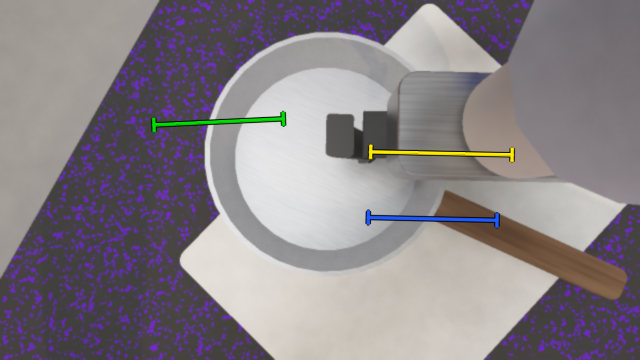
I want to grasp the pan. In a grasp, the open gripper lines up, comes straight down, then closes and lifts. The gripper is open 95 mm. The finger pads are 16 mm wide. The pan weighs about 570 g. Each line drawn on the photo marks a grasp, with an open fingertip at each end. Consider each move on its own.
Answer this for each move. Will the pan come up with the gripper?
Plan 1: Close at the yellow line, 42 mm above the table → No
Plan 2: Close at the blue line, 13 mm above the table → No
